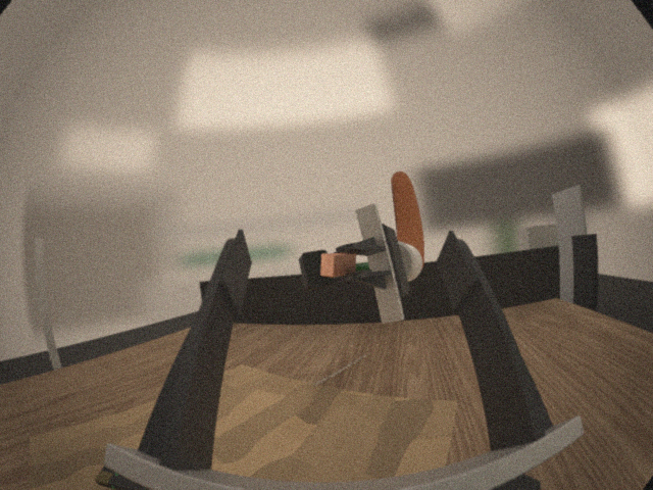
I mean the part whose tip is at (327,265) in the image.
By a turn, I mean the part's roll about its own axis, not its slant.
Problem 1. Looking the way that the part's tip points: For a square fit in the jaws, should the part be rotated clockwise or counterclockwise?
clockwise
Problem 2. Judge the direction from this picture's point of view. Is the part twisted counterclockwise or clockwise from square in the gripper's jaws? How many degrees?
clockwise, 20°
